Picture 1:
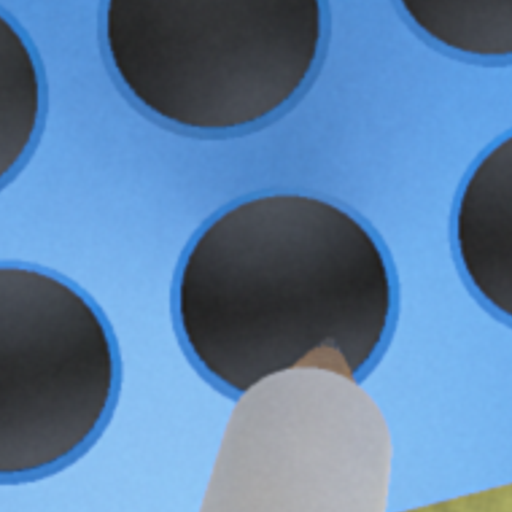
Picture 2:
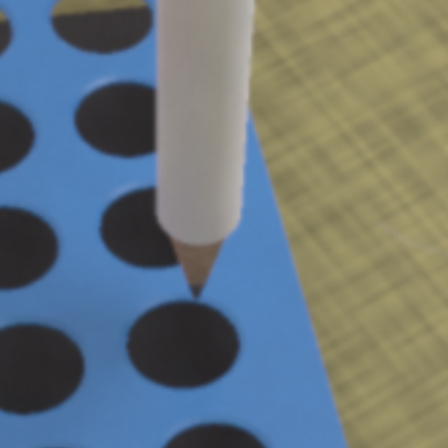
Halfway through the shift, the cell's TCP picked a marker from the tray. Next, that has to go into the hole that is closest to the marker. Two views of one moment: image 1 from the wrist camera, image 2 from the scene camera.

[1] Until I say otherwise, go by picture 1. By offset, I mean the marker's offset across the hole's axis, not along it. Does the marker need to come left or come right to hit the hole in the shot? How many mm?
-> Left, 3 mm

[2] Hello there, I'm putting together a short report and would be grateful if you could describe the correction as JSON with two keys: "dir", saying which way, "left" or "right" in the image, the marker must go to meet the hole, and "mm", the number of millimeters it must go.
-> {"dir": "left", "mm": 3}

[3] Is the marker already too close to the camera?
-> No

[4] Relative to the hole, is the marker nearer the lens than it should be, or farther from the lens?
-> Farther

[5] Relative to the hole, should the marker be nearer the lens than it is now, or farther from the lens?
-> Nearer

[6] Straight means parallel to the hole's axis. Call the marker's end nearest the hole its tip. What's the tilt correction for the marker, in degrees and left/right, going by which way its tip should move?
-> 8.2° left
